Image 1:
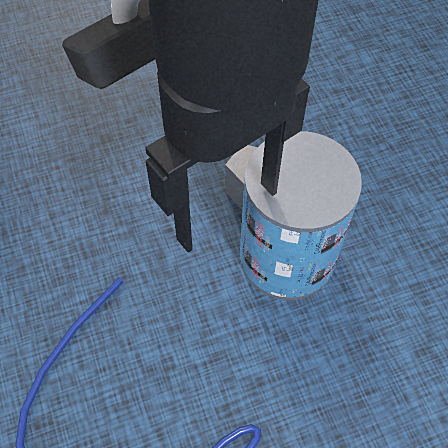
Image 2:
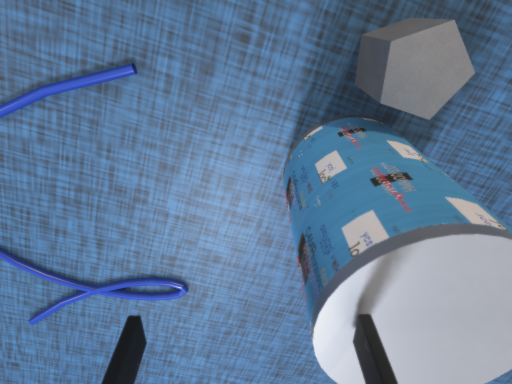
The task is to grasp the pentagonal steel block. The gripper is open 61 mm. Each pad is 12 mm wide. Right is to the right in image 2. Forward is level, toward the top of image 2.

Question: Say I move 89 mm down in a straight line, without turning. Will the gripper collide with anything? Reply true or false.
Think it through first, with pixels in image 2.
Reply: Path of the gripper's tip: [250, 327] to [250, 185]
Height above the table: 112 mm to 23 mm
After 3 mm, a finger hits the can at [351, 330].
Answer: true
